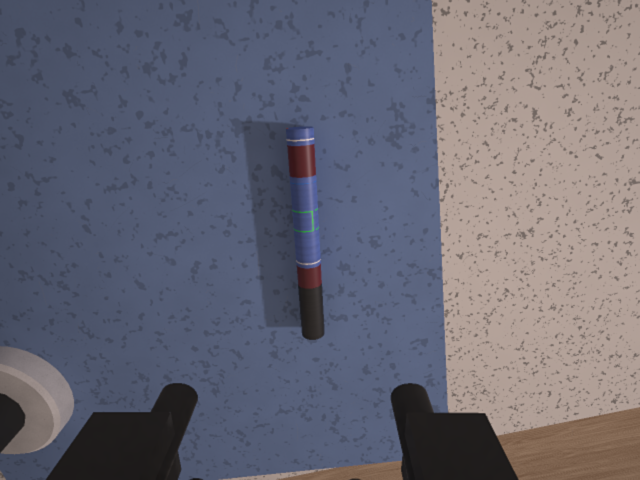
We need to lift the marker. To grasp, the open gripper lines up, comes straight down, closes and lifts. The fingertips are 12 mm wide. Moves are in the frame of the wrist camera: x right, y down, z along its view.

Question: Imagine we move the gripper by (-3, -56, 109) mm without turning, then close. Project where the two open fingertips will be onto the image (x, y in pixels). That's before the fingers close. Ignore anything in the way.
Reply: (248, 239) and (354, 239)

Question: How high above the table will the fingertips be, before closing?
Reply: 8 mm

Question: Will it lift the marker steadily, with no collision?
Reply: Yes

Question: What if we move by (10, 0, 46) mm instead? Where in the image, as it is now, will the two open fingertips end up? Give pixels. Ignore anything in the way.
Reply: (250, 356) and (394, 356)

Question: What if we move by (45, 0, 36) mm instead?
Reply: (323, 362) and (475, 363)
